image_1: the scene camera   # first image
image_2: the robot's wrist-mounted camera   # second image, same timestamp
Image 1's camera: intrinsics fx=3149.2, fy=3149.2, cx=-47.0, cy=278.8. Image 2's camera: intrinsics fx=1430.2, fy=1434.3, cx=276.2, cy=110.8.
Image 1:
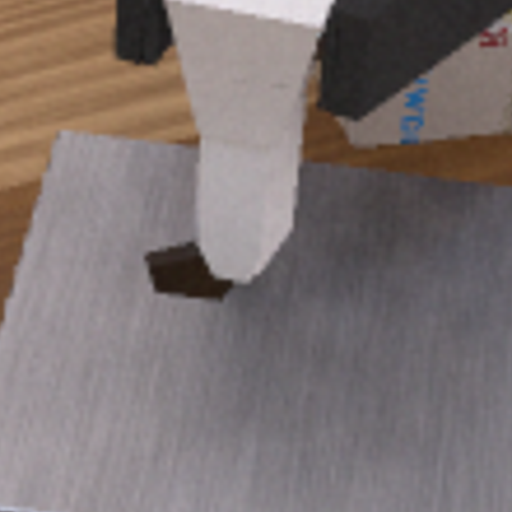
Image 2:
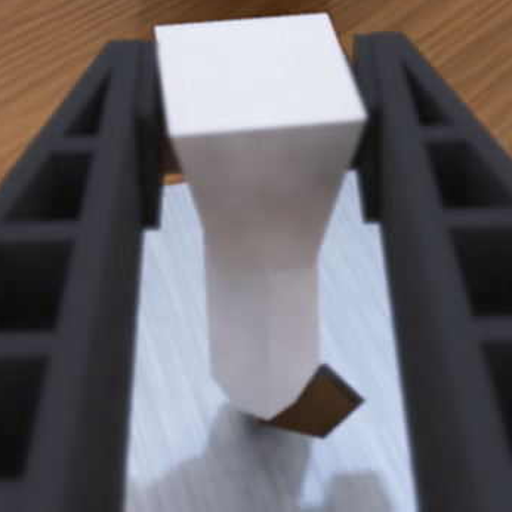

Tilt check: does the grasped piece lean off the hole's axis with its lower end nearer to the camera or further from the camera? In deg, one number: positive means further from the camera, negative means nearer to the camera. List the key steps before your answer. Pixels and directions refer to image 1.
If it were straight, the grasped piece would be seen about 54° from end-on
It's seen about 55° from end-on
Its back end leans 55 - 54 = 1° further from the camera, so its lower end points nearer to the camera
Answer: -1
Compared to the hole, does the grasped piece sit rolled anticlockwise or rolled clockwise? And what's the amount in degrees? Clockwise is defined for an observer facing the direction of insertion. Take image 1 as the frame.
7° clockwise
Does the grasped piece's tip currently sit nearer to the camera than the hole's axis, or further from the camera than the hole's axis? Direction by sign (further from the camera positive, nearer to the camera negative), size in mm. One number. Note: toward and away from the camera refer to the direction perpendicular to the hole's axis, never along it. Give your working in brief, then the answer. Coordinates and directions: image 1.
Image 1: lower end at (235, 267), hole at (193, 270)
Image 2: lower end at (263, 398), hole at (306, 399)
Let g be the gap along the axis, d the offset away from image 1's camera, and s the offset to the right in image 1
s ≈ 5.0 mm
In image 1 it looks 0.9 mm out along the axis: 0.81 g + 0.59 d = 0.9
In image 2 it looks 0.1 mm out along the axis: 0.75 g - 0.62 d - 0.22 s = 0.1
Solving: g = 1.3 mm, d = -0.3 mm
Answer: -0.3
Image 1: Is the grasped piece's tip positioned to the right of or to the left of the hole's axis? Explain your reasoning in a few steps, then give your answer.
Lower end at (235, 267), hole at (193, 270)
Gap along the axis ≈ 1.4 mm
Pushed straight in, it lands at (234, 276)
Its miss has a component of 41.2 px to the right
Scale that way ≈ 8.21 px/mm
Offset = 41.2 / 8.21 = 5.0 mm
Answer: right
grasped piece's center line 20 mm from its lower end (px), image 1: (249, 129)
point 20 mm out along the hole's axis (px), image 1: (205, 134)
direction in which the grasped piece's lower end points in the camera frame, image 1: [-0.03, 0.81, 0.59]
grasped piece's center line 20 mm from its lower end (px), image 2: (259, 254)
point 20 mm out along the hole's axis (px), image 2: (304, 256)
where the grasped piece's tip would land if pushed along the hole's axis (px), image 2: (264, 408)
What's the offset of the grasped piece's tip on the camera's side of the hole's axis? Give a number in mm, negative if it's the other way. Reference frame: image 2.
+1.3
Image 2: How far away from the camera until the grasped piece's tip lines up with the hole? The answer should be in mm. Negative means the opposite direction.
+1.3
